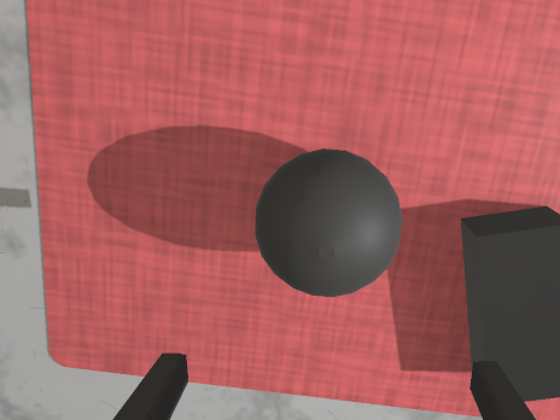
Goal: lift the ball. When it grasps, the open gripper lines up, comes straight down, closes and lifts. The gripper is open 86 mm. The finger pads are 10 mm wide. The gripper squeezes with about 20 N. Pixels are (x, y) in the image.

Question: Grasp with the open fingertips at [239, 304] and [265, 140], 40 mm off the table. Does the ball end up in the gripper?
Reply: No
